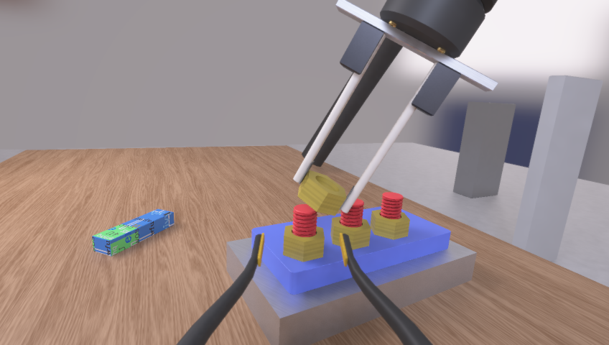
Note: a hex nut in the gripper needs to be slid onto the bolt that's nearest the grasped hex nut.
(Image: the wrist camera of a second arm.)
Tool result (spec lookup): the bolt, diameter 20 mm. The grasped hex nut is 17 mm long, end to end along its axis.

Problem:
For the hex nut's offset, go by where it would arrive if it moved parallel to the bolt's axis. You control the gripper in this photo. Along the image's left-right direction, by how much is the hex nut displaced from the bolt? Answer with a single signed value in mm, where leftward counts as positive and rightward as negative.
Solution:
-8 mm
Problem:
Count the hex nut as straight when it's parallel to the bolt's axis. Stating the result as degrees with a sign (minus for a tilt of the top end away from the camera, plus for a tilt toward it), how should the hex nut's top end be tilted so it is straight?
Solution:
-5°
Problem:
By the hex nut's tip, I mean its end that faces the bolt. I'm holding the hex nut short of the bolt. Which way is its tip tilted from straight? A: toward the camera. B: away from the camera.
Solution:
B
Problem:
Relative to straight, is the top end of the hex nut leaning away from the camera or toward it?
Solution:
It leans 5 degrees toward the camera.
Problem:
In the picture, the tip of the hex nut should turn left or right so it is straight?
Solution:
right
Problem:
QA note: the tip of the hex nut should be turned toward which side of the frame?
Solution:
Right
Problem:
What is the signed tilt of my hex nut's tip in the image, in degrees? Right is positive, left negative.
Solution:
-26°
